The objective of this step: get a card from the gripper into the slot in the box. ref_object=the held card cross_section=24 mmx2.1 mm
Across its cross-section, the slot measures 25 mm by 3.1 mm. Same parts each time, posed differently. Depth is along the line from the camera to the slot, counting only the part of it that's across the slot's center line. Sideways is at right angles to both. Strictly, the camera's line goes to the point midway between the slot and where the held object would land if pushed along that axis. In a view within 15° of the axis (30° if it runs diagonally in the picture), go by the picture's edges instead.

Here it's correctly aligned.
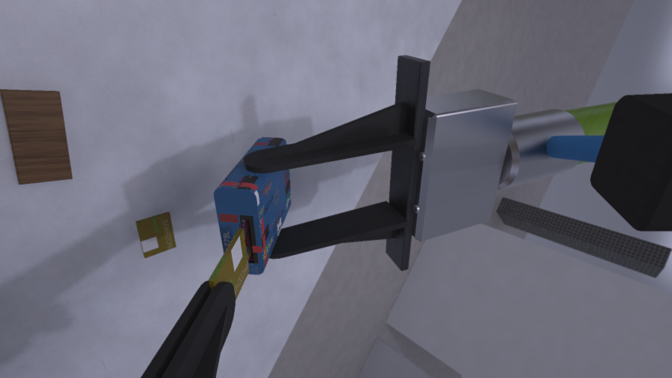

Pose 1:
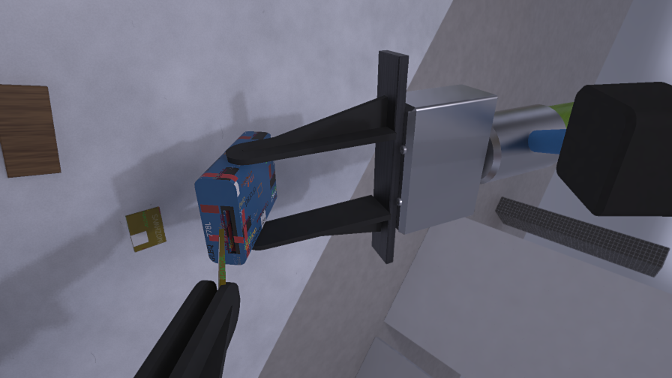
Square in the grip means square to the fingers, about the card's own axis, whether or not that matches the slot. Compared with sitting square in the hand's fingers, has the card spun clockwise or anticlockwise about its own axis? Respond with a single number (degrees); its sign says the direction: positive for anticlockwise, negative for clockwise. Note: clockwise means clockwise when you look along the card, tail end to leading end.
-9
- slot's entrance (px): [229, 232]
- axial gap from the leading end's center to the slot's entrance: 11.4 mm

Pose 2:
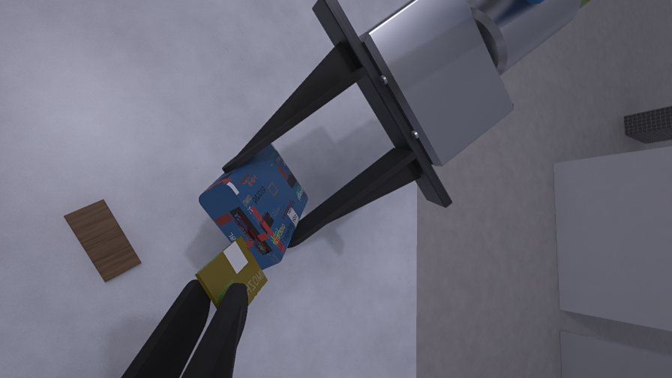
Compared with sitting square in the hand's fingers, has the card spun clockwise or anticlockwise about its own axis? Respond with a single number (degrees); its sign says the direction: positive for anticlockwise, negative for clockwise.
31
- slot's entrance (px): [252, 233]
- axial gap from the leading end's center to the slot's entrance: 11.0 mm

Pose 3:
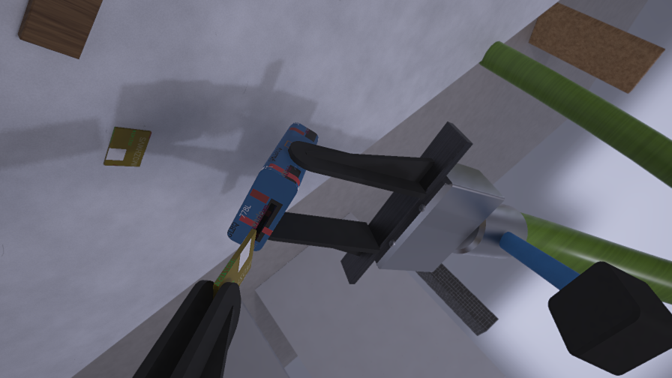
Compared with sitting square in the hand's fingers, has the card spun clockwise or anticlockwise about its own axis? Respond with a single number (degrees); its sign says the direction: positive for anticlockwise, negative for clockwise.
-14
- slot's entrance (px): [263, 222]
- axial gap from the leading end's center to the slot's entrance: 16.9 mm

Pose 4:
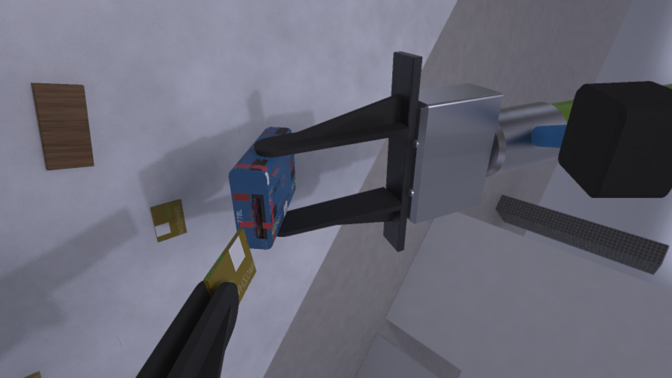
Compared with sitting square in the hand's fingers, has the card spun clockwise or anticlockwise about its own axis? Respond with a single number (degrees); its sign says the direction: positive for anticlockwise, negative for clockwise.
8
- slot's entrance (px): [259, 219]
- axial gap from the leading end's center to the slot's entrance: 26.4 mm

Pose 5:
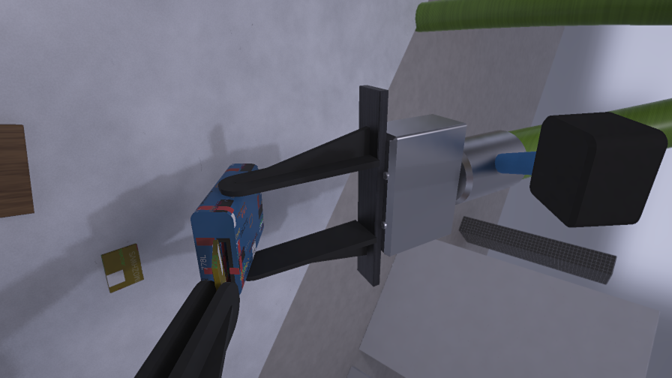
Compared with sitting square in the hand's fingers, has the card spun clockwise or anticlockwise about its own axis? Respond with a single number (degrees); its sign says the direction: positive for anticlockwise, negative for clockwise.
9
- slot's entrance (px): [225, 264]
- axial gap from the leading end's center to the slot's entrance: 5.9 mm
